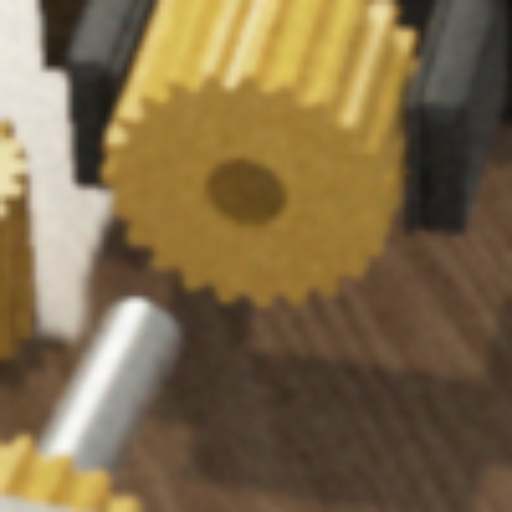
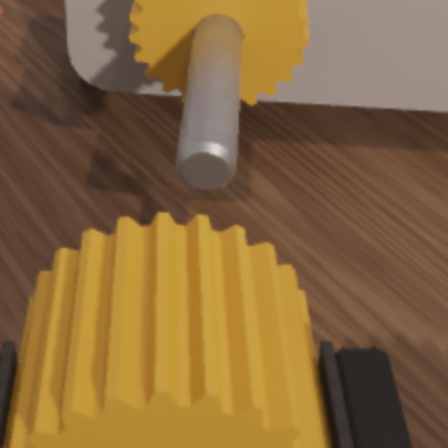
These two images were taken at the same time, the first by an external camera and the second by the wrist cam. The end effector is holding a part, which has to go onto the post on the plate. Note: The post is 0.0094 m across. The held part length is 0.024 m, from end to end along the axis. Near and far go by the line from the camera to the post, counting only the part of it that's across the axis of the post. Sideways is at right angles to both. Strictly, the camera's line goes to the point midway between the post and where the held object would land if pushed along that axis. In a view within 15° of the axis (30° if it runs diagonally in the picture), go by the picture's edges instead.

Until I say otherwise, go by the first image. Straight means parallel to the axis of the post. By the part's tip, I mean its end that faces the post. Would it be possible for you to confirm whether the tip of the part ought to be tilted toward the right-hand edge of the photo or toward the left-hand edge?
It ought to be tilted toward the left-hand edge.
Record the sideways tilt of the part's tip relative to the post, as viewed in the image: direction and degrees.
Right, 5°
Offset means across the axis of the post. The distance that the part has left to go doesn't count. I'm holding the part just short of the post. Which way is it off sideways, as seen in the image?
Right.
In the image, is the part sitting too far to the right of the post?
Yes
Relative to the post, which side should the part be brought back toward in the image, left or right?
Left
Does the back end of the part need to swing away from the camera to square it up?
No
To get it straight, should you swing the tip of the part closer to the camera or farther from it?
farther
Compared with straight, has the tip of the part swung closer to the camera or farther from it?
closer
